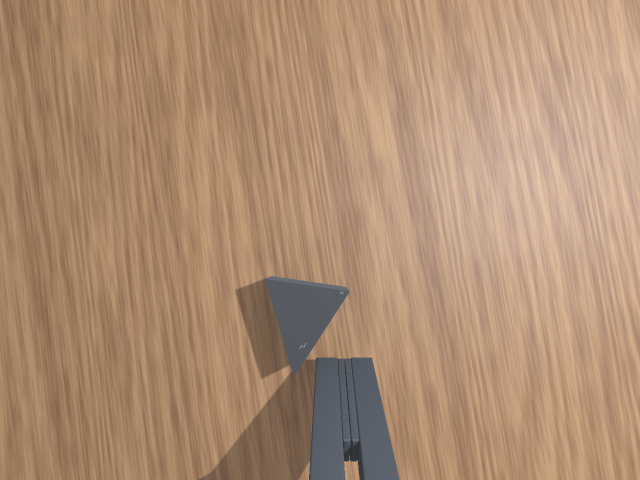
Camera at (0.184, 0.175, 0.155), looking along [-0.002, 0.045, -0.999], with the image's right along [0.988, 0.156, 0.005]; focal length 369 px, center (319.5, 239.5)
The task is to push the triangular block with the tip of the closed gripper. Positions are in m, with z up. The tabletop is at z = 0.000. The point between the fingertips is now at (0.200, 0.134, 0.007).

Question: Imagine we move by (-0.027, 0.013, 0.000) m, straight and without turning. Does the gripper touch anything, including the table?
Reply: Yes.

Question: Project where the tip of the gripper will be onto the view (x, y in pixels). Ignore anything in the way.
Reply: (282, 324)

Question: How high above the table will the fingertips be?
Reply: 0.007 m

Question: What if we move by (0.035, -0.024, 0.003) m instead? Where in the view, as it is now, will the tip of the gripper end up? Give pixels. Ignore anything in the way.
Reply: (424, 447)

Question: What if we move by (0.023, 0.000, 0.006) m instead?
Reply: (405, 382)

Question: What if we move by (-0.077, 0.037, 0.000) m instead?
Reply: (169, 245)
